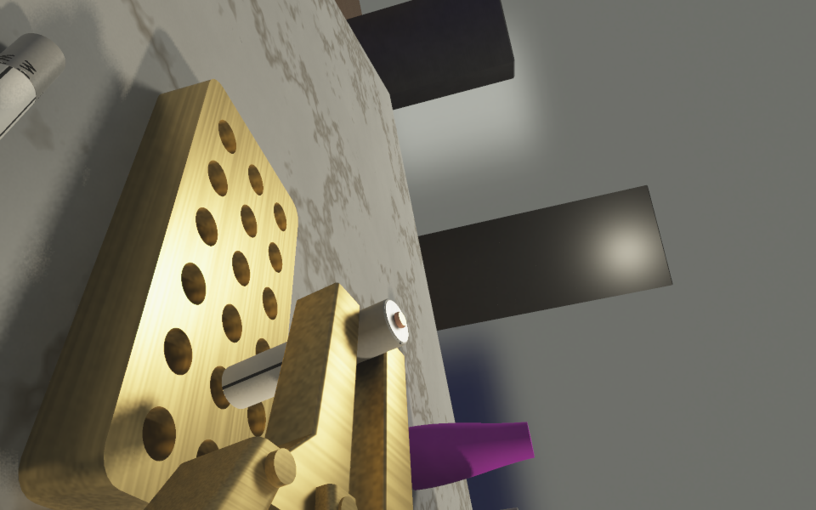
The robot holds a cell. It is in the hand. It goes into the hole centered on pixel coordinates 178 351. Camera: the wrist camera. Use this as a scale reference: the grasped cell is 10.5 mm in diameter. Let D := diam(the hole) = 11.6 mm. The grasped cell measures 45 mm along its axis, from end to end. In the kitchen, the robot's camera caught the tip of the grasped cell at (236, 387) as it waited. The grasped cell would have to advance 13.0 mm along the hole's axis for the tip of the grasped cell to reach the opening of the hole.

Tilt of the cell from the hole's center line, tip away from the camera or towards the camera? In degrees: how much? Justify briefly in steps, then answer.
If it were straight, the cell would be seen about 62° from end-on
It's seen about 52° from end-on
Its rear end leans 62 - 52 = 10° towards the camera, so its tip points away from the camera
Answer: 10° away

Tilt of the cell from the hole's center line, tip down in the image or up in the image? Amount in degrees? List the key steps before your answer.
Tip at (236, 387)
30 mm back along its center line: (342, 343)
If it were straight, that would be at (356, 364)
The difference has a component of 23.9 px up in the image
At about 4.52 px/mm, that's 23.9 / 4.52 = 5.3 mm
Its rear end leans asin(5.3 / 30) = 10° that way, so its tip points down in the image
Answer: 10° down
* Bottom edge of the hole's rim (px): (181, 375)
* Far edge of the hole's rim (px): (192, 349)
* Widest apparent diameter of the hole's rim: 48 px
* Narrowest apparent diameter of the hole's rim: 28 px
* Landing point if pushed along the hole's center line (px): (186, 396)
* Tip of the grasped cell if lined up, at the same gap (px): (227, 341)
